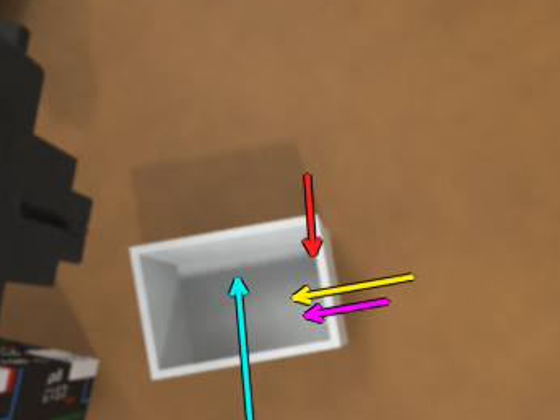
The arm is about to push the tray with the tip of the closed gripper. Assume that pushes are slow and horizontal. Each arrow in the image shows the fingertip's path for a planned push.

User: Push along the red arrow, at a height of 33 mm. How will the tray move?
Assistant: It slides, and turns clockwise by about 30° (seen from above).

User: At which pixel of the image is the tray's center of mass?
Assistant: (250, 300)
